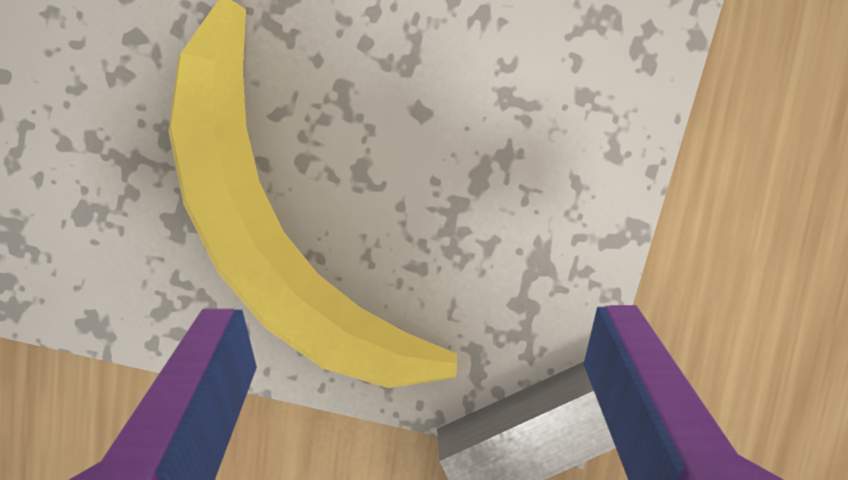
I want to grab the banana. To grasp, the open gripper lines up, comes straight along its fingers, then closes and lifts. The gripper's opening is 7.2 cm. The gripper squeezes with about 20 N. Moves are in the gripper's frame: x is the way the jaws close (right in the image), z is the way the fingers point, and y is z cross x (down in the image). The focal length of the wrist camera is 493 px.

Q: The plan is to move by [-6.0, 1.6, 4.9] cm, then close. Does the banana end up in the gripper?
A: No
